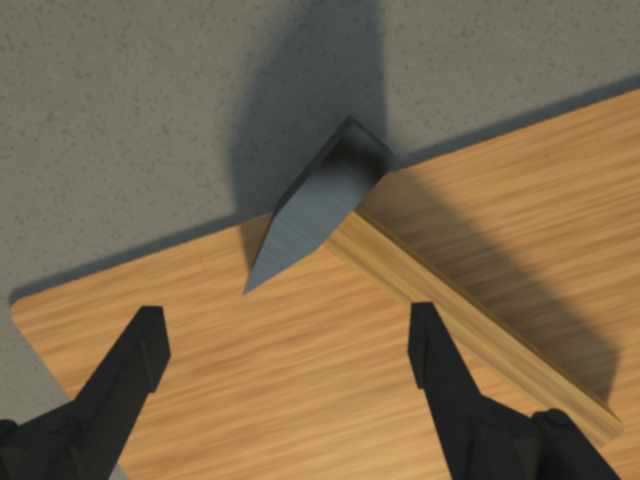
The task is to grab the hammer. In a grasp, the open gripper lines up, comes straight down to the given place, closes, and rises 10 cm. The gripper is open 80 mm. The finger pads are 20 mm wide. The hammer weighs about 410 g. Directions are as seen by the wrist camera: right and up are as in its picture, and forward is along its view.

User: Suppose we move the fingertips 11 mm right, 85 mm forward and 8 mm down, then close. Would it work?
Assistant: No
